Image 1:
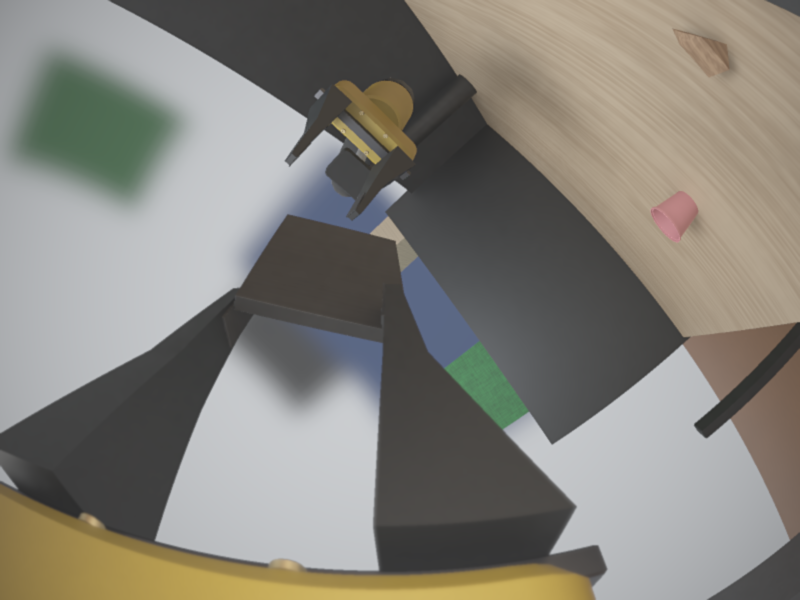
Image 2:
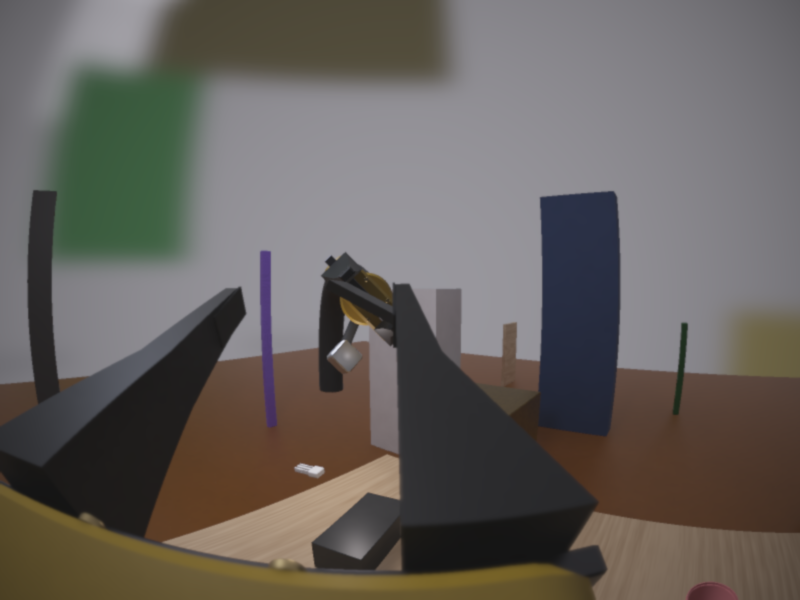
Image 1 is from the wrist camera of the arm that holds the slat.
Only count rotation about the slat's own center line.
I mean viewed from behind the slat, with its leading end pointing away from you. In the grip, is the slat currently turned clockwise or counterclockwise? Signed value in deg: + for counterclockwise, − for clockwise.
-18

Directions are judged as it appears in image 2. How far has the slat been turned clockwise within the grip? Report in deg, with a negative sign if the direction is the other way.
-18

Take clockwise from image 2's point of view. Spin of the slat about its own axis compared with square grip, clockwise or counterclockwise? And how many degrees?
18 degrees counterclockwise
